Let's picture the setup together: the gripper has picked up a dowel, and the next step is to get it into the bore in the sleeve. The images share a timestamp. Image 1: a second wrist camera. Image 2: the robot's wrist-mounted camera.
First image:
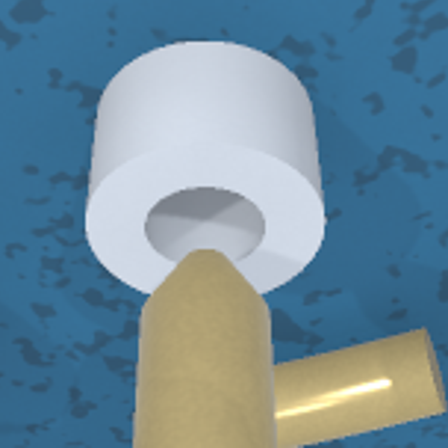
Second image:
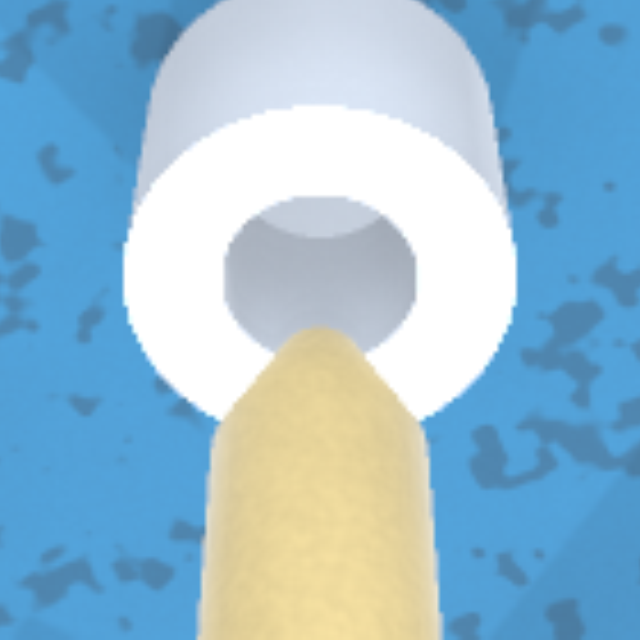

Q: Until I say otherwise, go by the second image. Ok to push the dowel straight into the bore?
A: Not yet. Tilt the dowel's rear end 3 degrees towards the camera, pivoting on its tip. Shift the dowel 1.1 mm towards the camera. Then guide it straight in.
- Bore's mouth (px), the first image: x=205, y=229
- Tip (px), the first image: x=205, y=266
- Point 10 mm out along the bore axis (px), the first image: x=205, y=293
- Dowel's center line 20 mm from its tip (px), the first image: x=205, y=403
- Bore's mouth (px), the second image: x=319, y=279
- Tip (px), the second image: x=319, y=360
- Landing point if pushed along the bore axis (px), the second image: x=319, y=292
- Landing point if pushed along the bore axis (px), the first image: x=205, y=222
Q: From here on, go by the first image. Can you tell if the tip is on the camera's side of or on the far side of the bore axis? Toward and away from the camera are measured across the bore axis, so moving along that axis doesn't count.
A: Camera's side
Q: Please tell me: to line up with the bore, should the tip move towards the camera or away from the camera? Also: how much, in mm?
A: Away, 1.1 mm
